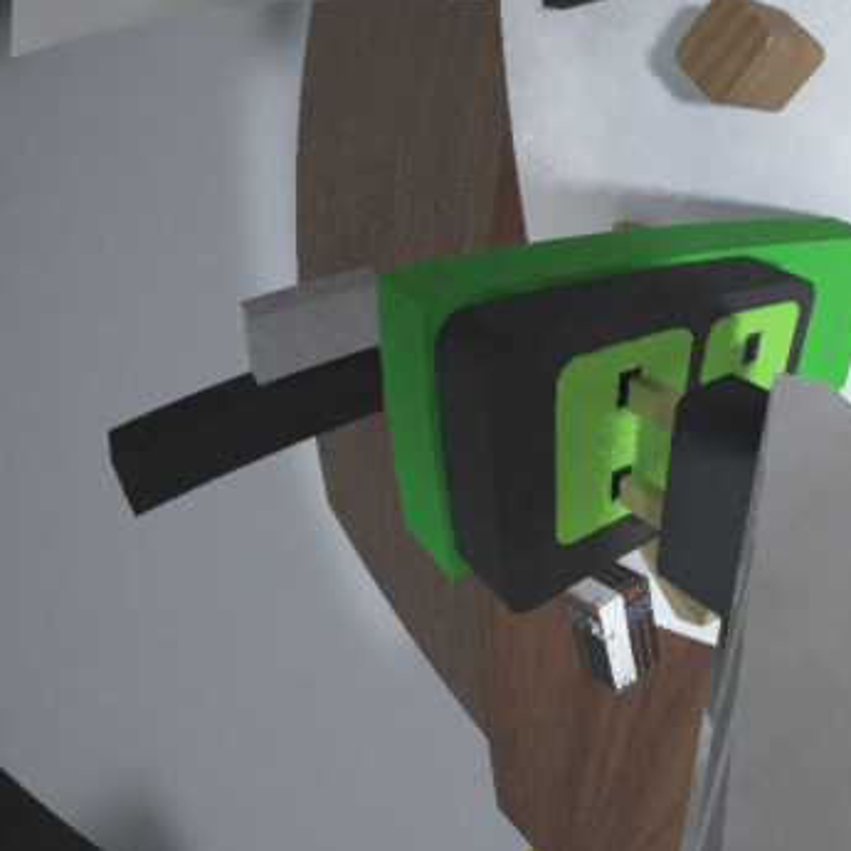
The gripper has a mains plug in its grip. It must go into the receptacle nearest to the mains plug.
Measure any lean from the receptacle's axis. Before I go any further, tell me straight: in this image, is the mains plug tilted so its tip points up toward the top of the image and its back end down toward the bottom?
No
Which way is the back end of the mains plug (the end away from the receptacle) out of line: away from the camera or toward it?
Away from the camera
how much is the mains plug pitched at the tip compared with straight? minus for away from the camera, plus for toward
+2°
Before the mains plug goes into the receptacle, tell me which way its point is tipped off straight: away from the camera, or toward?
Toward
